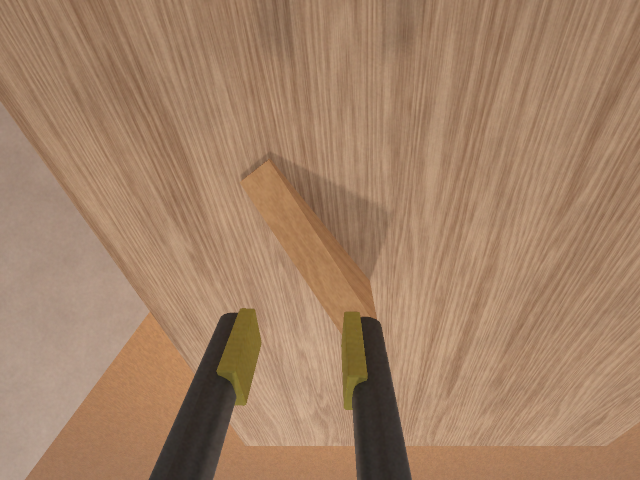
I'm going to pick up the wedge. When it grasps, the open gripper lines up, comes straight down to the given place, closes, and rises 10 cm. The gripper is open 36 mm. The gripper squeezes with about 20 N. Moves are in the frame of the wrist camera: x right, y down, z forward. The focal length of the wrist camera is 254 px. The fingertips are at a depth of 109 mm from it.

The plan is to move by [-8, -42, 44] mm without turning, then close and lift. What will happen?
A finger hits the wedge on the way in.

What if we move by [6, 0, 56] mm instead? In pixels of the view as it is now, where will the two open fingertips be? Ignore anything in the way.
[288, 297] and [343, 299]

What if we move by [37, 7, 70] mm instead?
[335, 303] and [386, 304]
